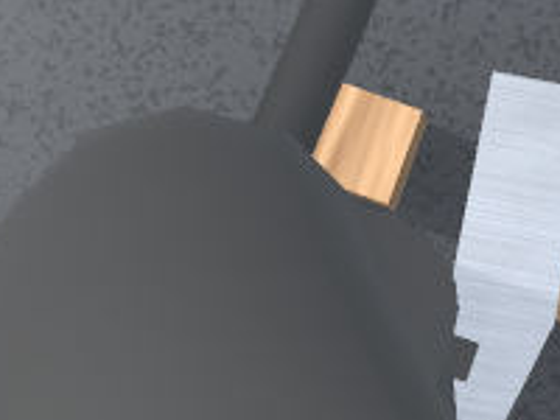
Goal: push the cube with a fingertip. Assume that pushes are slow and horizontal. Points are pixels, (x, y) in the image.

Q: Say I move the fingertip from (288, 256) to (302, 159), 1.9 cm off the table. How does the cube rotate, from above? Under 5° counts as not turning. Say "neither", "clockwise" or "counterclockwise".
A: clockwise
